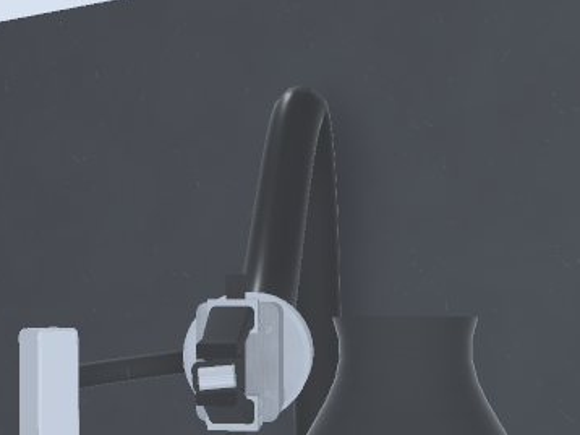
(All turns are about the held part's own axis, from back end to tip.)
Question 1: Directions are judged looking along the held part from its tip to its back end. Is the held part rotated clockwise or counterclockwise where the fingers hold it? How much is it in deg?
Counterclockwise, 6°
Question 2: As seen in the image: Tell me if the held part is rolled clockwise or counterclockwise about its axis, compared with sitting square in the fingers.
Counterclockwise
